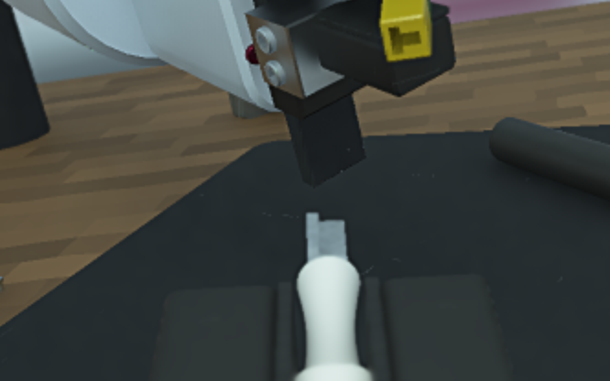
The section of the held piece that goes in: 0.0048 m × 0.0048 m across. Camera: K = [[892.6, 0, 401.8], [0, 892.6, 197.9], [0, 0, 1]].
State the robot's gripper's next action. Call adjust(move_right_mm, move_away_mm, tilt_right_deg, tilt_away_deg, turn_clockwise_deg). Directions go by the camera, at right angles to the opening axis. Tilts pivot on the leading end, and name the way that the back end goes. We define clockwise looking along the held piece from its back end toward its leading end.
adjust(8.5, -6.0, -7, 2, -10)
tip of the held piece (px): [325, 226]
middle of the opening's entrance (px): [405, 39]
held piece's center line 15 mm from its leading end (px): [329, 297]
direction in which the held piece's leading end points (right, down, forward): [-0.10, -0.53, 0.84]
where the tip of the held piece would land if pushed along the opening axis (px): [354, 64]
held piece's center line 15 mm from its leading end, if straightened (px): [313, 299]
